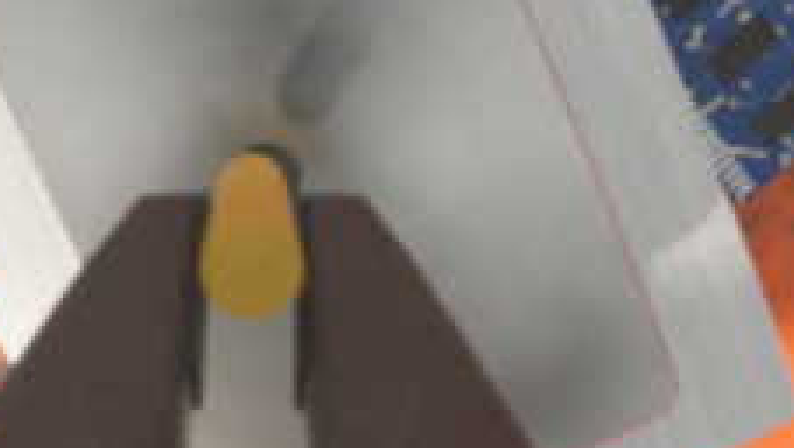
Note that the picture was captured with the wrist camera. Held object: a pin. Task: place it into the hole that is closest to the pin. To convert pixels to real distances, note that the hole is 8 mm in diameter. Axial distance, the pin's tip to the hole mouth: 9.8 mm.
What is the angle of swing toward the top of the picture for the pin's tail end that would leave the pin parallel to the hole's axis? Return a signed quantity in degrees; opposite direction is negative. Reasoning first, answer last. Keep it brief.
Tip at [251, 186]
30 mm back along its center line: [251, 229]
If it were straight, that would be at [243, 229]
The difference has a component of 0.6 px toward the top of the picture
At about 12.13 px/mm, that's 0.6 / 12.13 = 0.0 mm
Its tail end leans asin(0.0 / 30) = 0° that way
So: 0

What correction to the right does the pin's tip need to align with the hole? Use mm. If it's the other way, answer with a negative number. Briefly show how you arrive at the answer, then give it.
Tip at [251, 186], hole at [266, 177]
Gap along the axis ≈ 9.8 mm
Pushed straight in, it lands at [253, 176]
Its miss has a component of 13.3 px to the left
Scale that way ≈ 8.91 px/mm
Offset = 13.3 / 8.91 = 1.5 mm
So: 1.5

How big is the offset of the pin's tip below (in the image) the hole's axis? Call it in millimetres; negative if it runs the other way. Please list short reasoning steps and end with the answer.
Tip at [251, 186], hole at [266, 177]
Gap along the axis ≈ 9.8 mm
Pushed straight in, it lands at [253, 176]
Its miss has a component of 1.5 px toward the top of the picture
Scale that way ≈ 8.86 px/mm
Offset = 1.5 / 8.86 = 0.2 mm
So: -0.2

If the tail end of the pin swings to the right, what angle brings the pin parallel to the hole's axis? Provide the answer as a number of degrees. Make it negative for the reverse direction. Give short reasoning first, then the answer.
Tip at [251, 186]
30 mm back along its center line: [251, 229]
If it were straight, that would be at [243, 229]
The difference has a component of 8.2 px to the right
At about 12.26 px/mm, that's 8.2 / 12.26 = 0.7 mm
Its tail end leans asin(0.7 / 30) = 1° that way, so its tip points to the left
So: -1
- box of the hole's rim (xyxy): [231, 142, 302, 213]
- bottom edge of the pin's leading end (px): [251, 219]
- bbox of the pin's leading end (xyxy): [219, 154, 284, 219]
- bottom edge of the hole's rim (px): [267, 213]
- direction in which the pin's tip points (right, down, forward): [-0.03, -0.09, 1.00]
